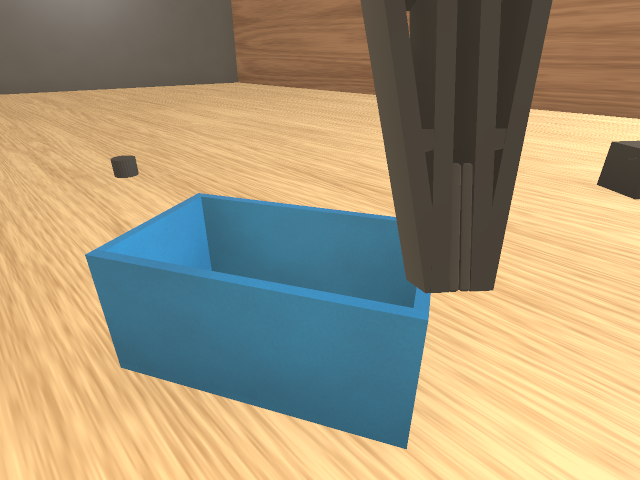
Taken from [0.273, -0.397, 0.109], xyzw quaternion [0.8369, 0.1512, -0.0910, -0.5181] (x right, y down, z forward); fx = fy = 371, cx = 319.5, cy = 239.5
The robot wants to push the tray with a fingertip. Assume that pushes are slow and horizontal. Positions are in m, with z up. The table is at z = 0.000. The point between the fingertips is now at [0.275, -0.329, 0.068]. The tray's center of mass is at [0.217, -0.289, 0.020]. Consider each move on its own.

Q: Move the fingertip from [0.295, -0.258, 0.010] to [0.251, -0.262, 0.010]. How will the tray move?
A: It slides, and turns counterclockwise by about 15° (seen from above).

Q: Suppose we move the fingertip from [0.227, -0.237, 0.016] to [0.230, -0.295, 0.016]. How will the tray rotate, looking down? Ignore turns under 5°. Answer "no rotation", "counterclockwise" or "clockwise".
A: clockwise

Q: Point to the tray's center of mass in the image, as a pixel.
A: [281, 304]

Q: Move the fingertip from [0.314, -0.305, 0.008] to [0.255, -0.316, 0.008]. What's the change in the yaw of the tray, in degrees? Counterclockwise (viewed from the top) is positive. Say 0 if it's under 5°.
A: -11

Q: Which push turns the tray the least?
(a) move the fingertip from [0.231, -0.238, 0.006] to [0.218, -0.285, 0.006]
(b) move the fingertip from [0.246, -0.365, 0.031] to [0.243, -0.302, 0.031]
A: (a)

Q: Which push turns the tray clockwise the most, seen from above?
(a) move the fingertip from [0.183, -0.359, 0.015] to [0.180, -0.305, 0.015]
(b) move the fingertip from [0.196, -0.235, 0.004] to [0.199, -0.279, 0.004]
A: (a)

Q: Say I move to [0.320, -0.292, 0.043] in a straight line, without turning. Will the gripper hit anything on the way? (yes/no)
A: no

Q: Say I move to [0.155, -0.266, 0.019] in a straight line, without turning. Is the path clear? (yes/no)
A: no

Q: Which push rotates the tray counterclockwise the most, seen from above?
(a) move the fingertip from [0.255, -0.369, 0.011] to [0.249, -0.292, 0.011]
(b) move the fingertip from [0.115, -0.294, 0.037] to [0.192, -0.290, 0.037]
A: (a)

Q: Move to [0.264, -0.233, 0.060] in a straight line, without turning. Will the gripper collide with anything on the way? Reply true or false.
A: false
